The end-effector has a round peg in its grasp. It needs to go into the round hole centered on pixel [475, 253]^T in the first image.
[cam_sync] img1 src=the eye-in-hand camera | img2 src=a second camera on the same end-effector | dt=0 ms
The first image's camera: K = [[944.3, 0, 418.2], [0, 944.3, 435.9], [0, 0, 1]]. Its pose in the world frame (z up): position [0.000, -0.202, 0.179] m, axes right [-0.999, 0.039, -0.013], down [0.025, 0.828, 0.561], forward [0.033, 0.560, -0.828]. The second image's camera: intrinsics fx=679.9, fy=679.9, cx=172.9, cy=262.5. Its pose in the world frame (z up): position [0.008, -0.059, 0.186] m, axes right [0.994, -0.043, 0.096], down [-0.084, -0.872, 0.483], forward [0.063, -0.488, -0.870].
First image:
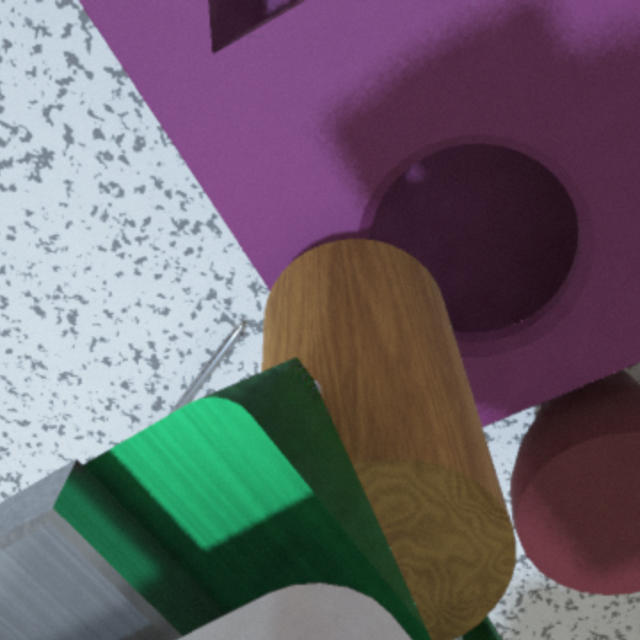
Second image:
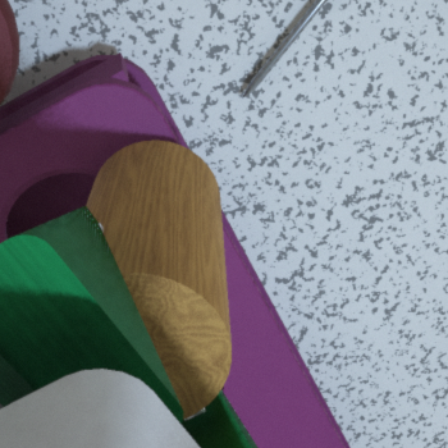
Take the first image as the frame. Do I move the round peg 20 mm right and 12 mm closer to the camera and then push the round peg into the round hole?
No. Swing the round peg's rear end 7° left, pivoting on its tip. Then make that move, and slide it straight in.

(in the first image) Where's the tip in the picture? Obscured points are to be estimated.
[355, 324]

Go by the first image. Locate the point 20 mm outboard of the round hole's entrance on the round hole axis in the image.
[480, 307]

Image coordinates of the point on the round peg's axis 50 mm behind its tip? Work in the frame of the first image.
[378, 504]

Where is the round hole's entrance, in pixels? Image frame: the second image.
[76, 242]

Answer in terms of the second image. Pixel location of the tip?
[156, 202]

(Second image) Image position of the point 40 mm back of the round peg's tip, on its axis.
[145, 286]

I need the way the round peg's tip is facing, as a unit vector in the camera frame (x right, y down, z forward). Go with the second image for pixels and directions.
[0.03, -0.48, 0.87]

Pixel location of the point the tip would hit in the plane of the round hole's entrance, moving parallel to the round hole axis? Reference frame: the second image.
[155, 196]

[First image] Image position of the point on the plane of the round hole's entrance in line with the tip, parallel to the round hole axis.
[356, 315]

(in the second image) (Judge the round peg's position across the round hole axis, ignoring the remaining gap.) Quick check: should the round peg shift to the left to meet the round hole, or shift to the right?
It should shift to the left.

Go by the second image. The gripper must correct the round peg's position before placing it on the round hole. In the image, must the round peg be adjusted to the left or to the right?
To the left
